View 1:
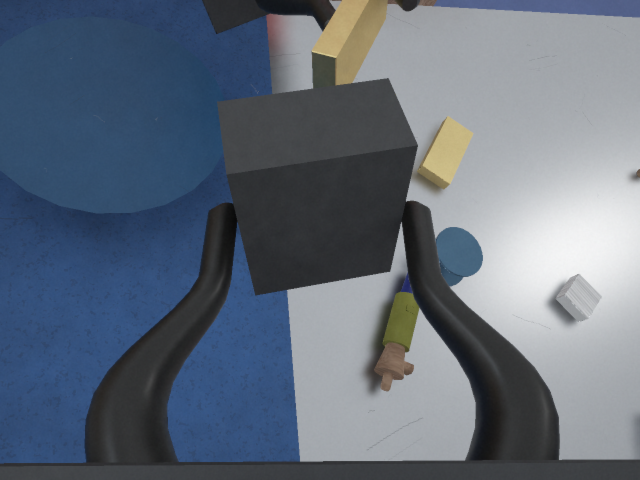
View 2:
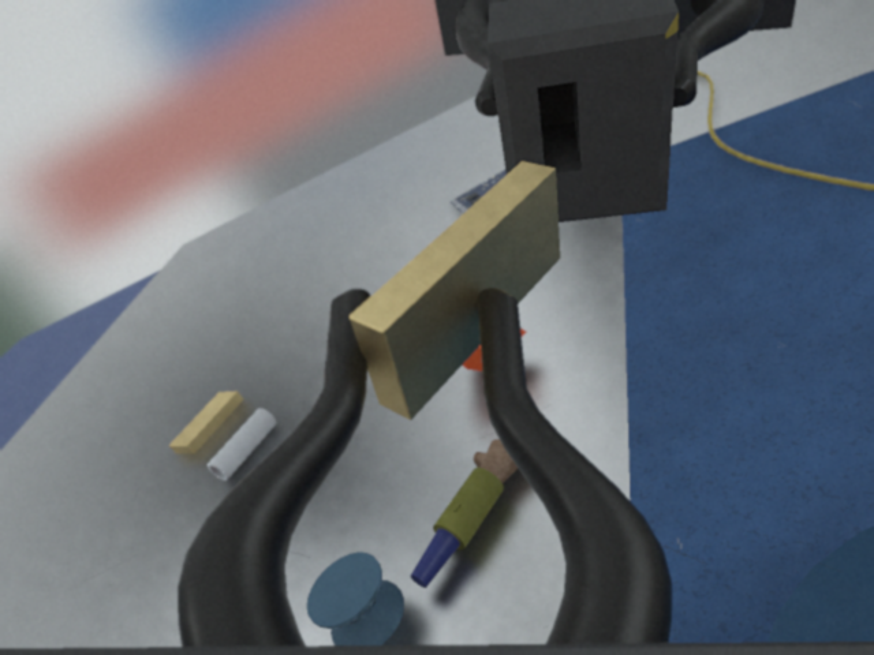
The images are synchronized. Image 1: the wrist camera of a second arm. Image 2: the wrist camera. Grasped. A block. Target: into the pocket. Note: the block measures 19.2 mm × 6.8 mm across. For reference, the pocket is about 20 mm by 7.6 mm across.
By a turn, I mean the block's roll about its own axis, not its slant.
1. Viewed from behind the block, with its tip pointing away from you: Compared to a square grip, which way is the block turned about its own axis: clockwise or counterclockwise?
Counterclockwise

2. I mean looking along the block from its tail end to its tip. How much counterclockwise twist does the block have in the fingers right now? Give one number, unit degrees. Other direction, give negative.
13.0

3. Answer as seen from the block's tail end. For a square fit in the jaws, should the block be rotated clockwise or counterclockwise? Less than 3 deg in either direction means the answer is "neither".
Clockwise

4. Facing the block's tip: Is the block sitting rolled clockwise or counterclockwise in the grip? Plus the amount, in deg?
Clockwise, 13.0 deg
